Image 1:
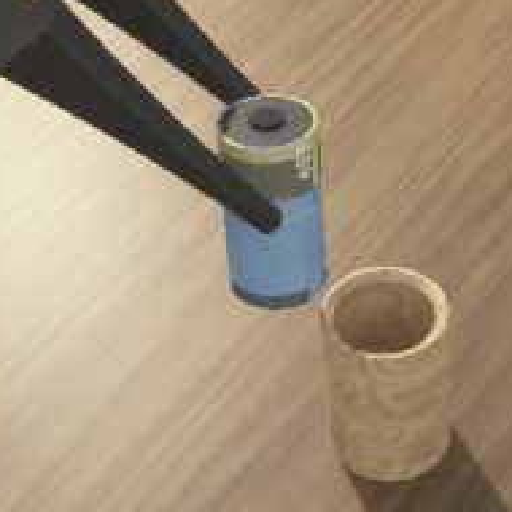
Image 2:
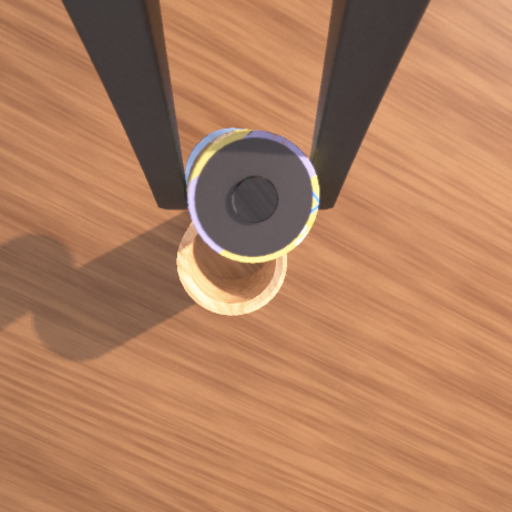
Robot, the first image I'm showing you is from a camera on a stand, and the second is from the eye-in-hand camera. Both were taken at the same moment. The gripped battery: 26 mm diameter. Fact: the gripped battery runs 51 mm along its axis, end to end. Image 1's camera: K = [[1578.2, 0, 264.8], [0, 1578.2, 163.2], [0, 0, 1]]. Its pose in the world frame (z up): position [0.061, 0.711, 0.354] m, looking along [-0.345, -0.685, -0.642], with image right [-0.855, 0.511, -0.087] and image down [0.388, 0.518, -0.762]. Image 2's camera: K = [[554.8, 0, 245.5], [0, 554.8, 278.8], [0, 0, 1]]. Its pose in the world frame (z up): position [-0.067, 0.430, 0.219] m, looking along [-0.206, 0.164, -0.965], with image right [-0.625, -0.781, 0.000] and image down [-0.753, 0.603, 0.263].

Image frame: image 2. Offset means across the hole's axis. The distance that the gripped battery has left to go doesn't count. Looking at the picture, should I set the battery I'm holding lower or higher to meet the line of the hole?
lower
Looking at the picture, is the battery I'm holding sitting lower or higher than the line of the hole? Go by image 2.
higher
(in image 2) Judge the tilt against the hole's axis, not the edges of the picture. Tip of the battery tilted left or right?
Left
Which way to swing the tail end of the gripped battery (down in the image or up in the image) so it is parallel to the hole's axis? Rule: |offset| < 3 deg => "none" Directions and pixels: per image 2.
none
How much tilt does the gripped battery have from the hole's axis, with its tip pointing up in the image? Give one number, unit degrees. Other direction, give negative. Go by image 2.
0
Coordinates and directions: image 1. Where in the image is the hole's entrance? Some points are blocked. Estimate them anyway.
[383, 311]
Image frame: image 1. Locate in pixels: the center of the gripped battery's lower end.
[278, 279]
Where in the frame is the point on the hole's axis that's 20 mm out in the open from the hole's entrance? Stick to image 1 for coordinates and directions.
[380, 257]
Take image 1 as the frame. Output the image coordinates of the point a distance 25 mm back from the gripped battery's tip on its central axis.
[272, 203]
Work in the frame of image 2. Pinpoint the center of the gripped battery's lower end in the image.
[231, 175]
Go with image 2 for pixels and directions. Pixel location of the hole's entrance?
[231, 263]
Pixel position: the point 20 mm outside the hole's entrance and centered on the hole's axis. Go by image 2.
[230, 280]
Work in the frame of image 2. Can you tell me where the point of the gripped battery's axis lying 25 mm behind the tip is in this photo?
[241, 185]
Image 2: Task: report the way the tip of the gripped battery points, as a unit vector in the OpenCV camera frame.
[-0.11, -0.27, 0.96]
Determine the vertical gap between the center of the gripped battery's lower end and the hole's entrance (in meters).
0.0102 m
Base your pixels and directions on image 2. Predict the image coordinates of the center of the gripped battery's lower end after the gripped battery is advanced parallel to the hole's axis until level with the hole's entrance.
[232, 173]
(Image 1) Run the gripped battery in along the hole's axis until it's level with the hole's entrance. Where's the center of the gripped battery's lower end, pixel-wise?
[281, 306]
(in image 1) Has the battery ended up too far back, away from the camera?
Yes
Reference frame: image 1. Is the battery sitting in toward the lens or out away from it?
out
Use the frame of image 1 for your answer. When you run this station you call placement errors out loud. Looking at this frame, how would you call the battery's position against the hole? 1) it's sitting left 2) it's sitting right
1
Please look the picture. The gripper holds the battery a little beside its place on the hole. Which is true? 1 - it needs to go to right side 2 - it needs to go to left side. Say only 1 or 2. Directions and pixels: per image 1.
1
